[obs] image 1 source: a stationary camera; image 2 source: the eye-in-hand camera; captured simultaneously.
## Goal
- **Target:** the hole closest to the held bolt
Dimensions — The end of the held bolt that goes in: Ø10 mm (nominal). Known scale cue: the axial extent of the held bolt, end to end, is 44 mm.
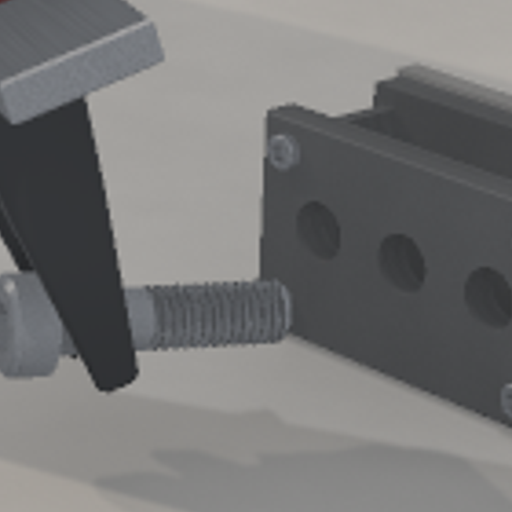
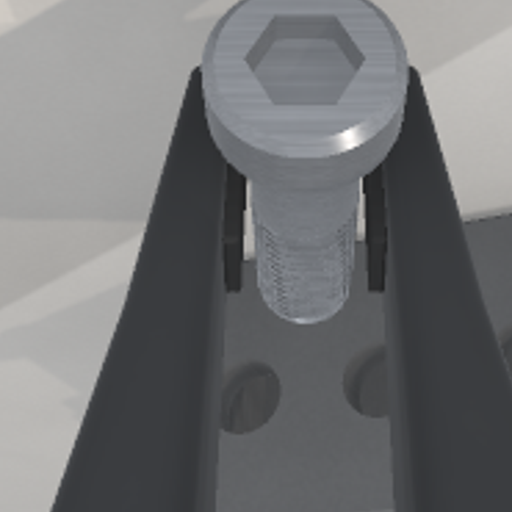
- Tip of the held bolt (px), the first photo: [278, 311]
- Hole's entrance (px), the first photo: [401, 264]
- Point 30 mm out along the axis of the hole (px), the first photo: [267, 308]
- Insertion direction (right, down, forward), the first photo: [0.69, -0.24, 0.69]
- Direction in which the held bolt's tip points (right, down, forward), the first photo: [0.90, -0.06, 0.43]
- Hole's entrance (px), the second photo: [381, 378]
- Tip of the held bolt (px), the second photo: [304, 281]
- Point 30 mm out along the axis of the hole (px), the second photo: [289, 282]
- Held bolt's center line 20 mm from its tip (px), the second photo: [304, 200]
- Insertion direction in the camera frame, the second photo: [0.37, 0.51, 0.78]
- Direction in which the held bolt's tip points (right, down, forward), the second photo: [0.00, 0.49, 0.87]
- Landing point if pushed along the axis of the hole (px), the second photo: [385, 367]
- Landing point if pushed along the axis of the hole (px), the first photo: [398, 271]

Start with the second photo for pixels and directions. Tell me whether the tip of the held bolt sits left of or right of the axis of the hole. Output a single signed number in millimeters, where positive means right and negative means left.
1

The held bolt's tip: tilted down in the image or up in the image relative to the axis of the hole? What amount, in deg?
3.7 deg up

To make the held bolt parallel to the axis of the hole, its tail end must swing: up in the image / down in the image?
Up

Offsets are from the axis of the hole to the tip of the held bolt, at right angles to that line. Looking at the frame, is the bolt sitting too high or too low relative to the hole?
Too high

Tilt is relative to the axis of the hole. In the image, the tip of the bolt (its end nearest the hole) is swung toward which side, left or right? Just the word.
left

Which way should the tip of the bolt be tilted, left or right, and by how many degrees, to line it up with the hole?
Right, 21.6 degrees
